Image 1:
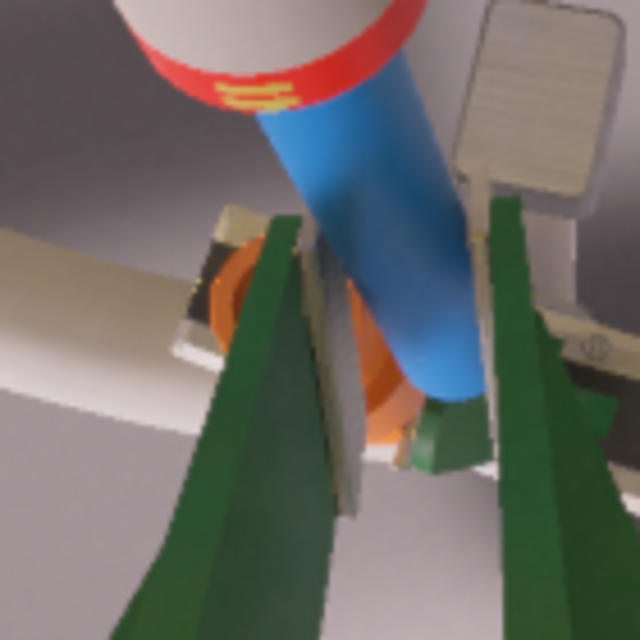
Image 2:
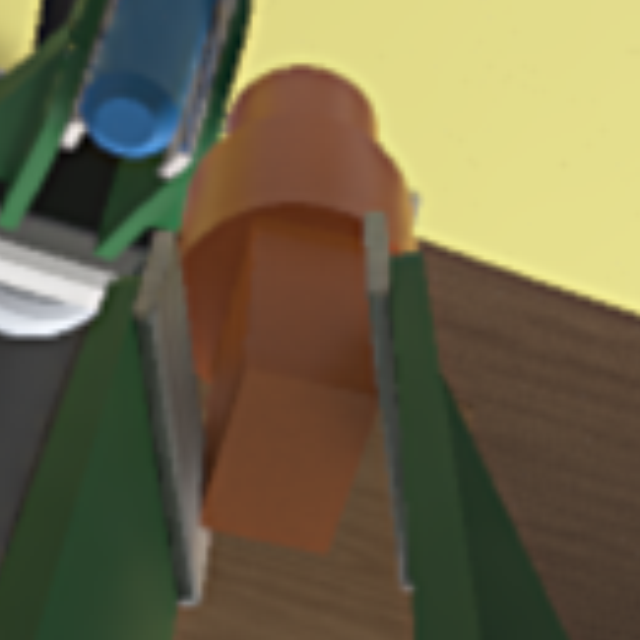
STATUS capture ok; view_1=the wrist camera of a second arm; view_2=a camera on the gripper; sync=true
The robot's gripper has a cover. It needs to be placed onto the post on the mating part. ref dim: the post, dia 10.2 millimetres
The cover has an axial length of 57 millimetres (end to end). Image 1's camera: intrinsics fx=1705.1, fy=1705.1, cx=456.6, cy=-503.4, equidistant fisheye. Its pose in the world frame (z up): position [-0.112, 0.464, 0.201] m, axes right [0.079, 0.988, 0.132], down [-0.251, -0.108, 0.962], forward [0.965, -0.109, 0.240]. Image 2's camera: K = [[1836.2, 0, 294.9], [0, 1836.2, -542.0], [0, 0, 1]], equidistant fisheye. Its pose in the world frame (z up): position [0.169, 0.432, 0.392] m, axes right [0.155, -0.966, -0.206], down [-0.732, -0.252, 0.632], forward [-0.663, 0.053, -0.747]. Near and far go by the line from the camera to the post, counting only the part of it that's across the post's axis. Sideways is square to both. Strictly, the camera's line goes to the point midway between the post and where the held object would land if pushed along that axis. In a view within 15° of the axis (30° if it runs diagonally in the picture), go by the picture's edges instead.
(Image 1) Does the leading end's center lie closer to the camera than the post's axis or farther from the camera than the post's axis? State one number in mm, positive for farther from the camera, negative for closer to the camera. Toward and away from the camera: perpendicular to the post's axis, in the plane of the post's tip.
14.2
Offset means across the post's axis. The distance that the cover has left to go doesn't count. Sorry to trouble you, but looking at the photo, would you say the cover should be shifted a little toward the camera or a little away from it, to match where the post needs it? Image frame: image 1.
toward
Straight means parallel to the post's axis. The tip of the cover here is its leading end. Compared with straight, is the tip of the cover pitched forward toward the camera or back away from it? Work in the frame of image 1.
The tip is pitched forward toward the camera.
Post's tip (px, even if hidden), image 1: (459, 354)
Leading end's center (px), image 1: (285, 304)
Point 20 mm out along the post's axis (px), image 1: (490, 416)
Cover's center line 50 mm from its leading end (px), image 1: (366, 380)
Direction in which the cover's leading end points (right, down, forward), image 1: [-0.10, -0.61, -0.78]
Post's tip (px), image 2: (125, 124)
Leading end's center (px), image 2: (301, 132)
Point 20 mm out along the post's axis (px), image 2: (83, 240)
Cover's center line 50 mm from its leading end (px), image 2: (289, 413)
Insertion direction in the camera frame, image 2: [0.11, -0.22, 0.97]
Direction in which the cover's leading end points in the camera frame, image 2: [0.02, -0.07, 1.00]
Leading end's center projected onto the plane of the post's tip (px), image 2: (305, 116)
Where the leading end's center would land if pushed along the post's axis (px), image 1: (278, 293)
